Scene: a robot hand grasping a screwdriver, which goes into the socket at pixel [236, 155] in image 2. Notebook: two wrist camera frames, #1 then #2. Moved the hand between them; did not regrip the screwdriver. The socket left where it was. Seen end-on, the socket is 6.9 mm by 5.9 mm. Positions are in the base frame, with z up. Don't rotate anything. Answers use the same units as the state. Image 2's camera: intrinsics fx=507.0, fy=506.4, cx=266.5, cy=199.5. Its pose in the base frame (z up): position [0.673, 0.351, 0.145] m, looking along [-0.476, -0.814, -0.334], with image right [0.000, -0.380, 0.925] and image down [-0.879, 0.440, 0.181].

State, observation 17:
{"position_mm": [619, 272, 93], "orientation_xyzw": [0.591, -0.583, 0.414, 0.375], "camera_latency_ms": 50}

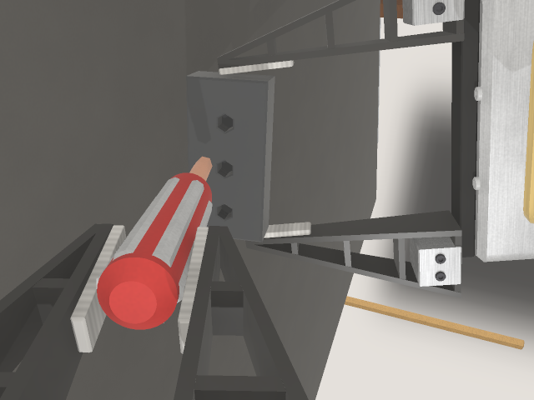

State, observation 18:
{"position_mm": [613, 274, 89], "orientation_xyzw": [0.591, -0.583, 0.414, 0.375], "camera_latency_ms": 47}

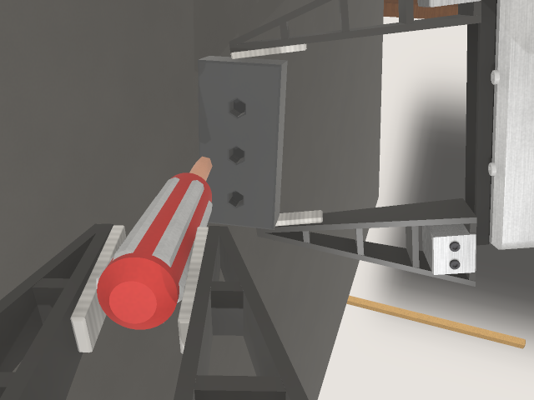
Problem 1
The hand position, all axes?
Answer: [613, 274, 89]
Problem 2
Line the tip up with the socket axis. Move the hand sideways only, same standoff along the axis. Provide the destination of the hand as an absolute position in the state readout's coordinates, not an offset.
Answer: [613, 272, 98]
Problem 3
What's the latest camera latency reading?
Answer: 47 ms
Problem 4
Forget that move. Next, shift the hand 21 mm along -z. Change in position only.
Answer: [0, 0, -21]
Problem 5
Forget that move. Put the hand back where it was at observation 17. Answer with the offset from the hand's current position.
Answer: [6, -2, 4]
